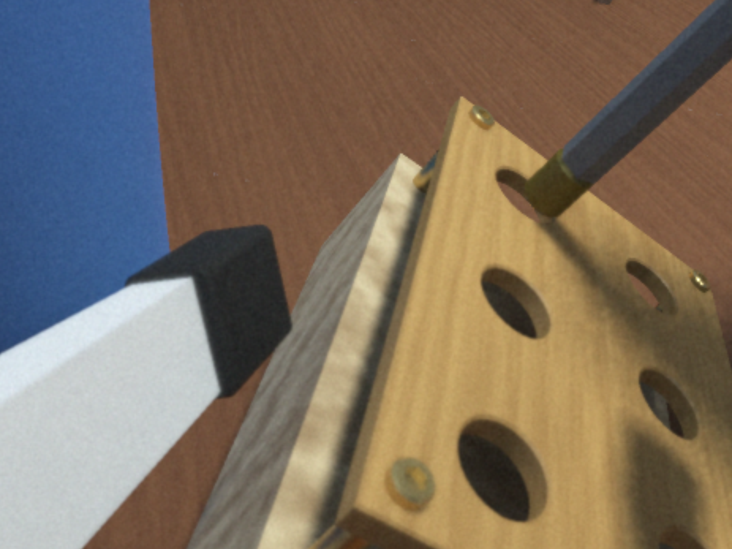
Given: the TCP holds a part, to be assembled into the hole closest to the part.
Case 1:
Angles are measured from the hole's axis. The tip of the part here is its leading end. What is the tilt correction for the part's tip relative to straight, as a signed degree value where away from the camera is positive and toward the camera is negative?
-7°

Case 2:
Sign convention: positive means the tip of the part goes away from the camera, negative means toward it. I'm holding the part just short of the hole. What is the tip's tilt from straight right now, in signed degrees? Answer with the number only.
7

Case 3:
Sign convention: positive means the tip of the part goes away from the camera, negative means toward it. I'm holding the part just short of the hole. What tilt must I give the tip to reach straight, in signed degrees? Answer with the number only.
-7

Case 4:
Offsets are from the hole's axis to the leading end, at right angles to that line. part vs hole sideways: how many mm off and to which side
3.1 mm, right

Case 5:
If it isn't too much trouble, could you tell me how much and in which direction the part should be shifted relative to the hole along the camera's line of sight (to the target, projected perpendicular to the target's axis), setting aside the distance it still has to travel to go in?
1.7 mm away from the camera

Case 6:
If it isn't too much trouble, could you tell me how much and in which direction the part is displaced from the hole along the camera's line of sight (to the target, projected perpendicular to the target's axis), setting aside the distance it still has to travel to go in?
1.7 mm toward the camera

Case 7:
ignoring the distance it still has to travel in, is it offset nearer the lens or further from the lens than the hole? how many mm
nearer the lens, 1.7 mm
